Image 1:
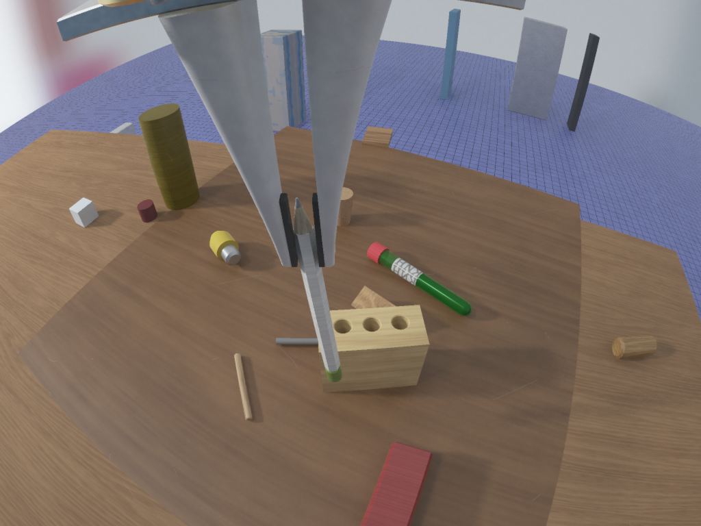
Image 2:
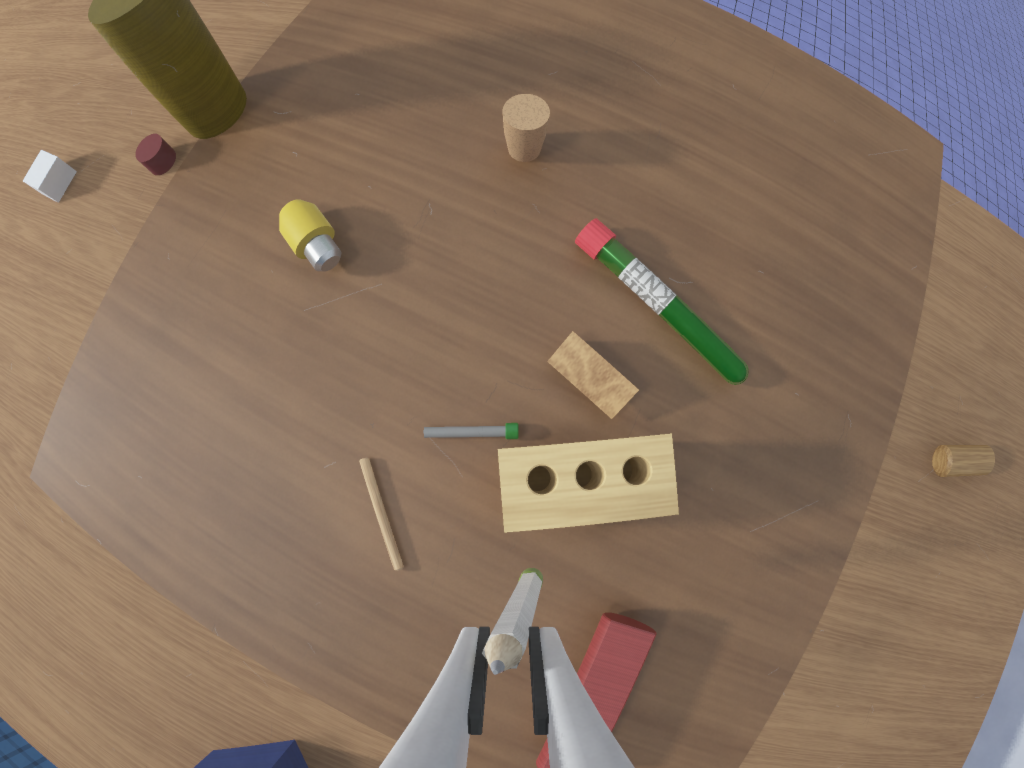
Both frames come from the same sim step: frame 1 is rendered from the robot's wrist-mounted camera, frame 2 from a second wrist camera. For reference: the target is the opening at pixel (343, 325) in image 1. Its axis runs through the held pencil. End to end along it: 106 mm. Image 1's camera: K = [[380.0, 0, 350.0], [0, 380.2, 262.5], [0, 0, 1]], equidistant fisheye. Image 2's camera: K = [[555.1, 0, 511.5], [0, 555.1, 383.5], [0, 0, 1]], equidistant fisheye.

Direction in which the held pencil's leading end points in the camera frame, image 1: [0.09, 0.75, 0.66]
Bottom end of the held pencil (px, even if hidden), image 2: [531, 578]
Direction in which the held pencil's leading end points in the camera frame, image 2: [0.09, 0.20, 0.97]
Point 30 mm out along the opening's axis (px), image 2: [548, 481]
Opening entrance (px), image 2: [542, 479]
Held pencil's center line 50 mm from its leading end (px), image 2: [521, 606]
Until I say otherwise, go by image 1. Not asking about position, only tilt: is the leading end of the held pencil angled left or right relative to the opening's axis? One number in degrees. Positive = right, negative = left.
5
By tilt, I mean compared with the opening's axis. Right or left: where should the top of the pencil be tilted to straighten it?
right
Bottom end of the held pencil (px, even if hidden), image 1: [335, 376]
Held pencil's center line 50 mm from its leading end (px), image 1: [320, 313]
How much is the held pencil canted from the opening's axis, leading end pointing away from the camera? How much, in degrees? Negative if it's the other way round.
-3
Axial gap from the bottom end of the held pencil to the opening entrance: 2 mm
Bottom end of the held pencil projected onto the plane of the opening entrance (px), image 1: [335, 378]
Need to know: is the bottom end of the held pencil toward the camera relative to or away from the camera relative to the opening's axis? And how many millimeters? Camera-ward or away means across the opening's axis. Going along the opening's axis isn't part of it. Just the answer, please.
Toward, 34 mm
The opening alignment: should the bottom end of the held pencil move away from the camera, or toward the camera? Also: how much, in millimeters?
Away, 34 mm
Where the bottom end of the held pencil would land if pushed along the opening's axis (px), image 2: [531, 577]
